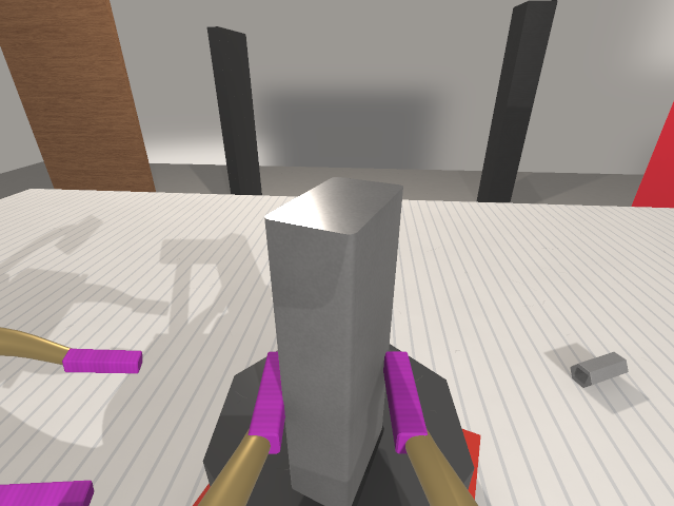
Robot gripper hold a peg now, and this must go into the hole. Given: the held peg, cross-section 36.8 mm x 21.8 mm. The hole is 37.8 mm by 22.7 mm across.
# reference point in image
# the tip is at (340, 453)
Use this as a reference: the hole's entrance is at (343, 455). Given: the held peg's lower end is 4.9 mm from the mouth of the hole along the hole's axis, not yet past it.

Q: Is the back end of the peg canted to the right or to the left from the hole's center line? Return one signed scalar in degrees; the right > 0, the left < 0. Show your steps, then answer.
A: Tip at (340, 453)
50 mm back along its center line: (340, 353)
If it were straight, that would be at (340, 353)
The difference has a component of 0.0 px to the right
At about 3.2 px/mm, that's 0.0 / 3.2 = 0.0 mm
Its back end leans asin(0.0 / 50) = 0° that way
So: 0

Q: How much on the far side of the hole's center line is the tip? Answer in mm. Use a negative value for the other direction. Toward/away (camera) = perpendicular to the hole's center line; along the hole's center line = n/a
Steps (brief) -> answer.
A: Tip at (340, 453), hole at (343, 455)
Gap along the axis ≈ 4.9 mm
Pushed straight in, it lands at (340, 461)
Its miss has a component of 6.8 px nearer to the camera
Scale that way ≈ 2.52 px/mm
Offset = 6.8 / 2.52 = 2.7 mm
So: -2.7

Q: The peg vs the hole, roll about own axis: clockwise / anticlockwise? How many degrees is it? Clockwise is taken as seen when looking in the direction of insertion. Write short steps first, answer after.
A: Across its tip, its midline runs from (314, 442) to (367, 466)
Matched to the hole, that would run from (314, 442) to (367, 465)
So it's rolled about 1° clockwise
So: clockwise, 1°

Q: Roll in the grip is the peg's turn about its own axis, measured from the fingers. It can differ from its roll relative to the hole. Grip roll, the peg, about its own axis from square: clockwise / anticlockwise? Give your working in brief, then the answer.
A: Across its tip, its midline runs from (314, 442) to (367, 466)
Square in the fingers, that would run from (311, 453) to (368, 453)
So it's rolled about 25° clockwise
So: clockwise

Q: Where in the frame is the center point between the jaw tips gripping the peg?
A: (337, 359)

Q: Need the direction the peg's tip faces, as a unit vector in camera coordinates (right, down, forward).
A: [0.00, 0.89, 0.46]
